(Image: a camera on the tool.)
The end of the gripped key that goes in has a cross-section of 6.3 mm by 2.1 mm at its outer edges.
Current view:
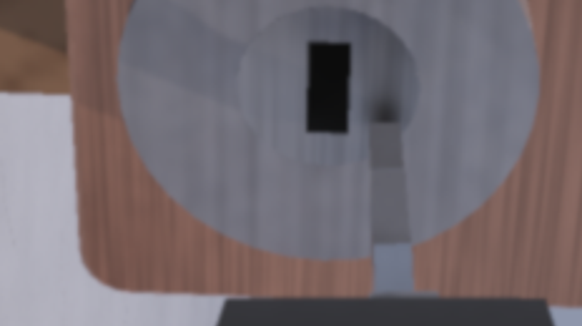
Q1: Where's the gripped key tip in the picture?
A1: (384, 134)
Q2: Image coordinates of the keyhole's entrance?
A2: (328, 88)
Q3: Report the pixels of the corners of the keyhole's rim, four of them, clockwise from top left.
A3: (307, 40), (351, 42), (348, 133), (305, 132)
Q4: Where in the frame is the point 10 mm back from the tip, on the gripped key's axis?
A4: (388, 218)
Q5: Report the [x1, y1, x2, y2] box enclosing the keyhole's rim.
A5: [305, 40, 351, 133]
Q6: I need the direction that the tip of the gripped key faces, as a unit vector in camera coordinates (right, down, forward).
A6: [-0.03, -0.43, 0.90]
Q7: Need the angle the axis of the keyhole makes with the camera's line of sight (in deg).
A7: 30
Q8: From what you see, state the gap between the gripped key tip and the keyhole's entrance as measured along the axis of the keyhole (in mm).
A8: 1.4
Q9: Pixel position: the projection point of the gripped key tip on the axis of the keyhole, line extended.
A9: (327, 98)
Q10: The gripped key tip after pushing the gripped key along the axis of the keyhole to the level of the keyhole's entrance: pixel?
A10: (384, 124)
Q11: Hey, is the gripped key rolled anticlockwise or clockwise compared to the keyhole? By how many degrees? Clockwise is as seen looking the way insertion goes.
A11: 2° anticlockwise
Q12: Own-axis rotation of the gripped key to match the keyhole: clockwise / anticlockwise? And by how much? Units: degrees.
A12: 2° clockwise
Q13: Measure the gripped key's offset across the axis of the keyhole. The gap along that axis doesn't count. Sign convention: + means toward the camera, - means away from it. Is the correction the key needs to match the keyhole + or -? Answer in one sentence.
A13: The correction is +.
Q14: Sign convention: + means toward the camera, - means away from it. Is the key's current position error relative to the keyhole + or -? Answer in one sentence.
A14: The error is -.
